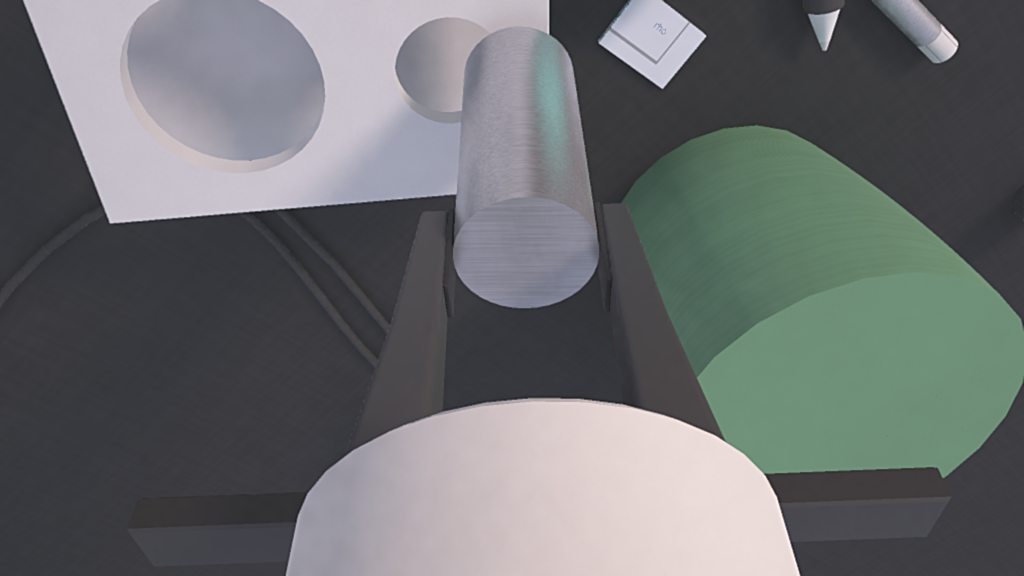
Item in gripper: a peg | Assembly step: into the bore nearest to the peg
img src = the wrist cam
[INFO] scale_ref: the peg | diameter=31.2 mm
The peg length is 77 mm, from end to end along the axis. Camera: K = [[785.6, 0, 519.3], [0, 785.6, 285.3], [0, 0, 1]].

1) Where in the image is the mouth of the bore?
x=450, y=72

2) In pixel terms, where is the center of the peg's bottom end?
x=518, y=78

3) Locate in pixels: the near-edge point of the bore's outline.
x=434, y=19

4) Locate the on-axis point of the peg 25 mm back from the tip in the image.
x=520, y=125

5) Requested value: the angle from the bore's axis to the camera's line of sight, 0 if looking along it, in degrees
22

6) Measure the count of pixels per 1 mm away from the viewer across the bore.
3.3

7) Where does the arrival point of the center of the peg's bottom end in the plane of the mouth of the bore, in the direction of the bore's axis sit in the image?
x=515, y=69

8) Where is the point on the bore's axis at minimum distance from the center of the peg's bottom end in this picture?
x=452, y=81

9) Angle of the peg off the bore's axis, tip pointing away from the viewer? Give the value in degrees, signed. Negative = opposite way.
-4

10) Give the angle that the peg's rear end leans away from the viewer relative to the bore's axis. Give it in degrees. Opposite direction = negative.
4

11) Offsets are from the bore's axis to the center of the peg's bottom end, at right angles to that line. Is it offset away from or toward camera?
Away

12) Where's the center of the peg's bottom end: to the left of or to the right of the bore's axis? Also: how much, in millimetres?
18 mm right

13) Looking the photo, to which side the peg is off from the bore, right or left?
Right

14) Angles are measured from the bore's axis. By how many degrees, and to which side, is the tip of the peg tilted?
8° to the right
